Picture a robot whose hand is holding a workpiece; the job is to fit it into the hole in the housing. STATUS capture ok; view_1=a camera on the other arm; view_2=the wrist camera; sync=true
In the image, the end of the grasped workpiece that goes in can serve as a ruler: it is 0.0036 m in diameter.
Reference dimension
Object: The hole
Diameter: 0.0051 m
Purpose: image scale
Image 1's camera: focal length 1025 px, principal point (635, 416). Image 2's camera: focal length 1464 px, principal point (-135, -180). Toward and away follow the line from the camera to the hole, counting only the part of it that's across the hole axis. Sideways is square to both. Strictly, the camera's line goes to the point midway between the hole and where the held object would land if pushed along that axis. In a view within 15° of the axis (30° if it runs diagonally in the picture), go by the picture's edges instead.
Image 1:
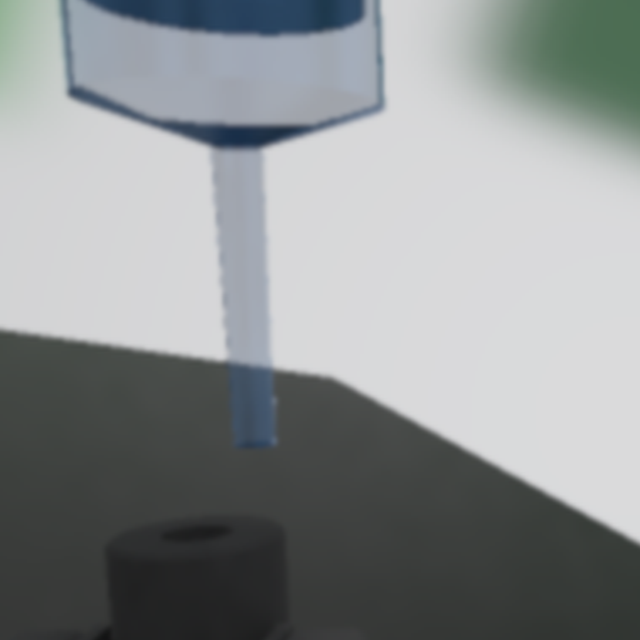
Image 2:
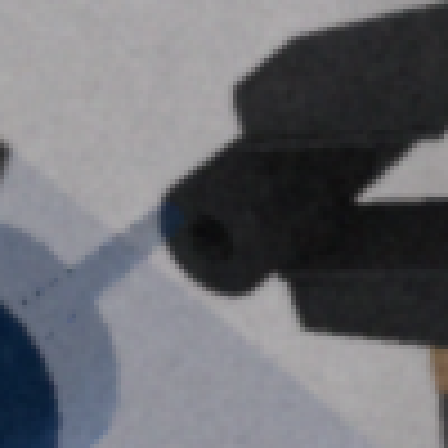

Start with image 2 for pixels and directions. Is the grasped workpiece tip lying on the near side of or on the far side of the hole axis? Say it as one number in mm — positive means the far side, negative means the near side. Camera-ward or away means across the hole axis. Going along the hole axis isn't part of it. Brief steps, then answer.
Image 2: tip at (171, 216), hole at (210, 239)
Image 1: tip at (255, 445), hole at (197, 533)
Let g be the gap along the axis, d the offset away from image 2's camera, and s the offset downward in image 2
s ≈ -4.0 mm
In image 2 it looks 1.6 mm out along the axis: 0.67 g + 0.74 d + 0.01 s = 1.6
In image 1 it looks 6.1 mm out along the axis: 0.97 g + 0.23 d - 0.02 s = 6.1
Solving: g = 7.2 mm, d = -4.3 mm
Answer: -4.3

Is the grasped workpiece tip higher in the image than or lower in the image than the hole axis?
higher

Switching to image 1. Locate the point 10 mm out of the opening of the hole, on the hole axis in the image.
(188, 404)

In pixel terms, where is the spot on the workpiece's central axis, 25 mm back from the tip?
(233, 98)

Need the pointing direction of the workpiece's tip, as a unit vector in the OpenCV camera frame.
[0.01, 0.99, 0.14]

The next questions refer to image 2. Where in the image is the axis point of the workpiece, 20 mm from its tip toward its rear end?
(48, 310)

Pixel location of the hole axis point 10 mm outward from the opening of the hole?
(157, 282)

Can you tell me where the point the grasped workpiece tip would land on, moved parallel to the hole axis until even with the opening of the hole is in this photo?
(209, 187)

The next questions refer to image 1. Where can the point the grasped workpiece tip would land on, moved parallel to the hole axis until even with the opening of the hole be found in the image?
(260, 538)

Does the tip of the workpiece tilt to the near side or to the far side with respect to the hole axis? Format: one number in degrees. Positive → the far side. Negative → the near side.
0
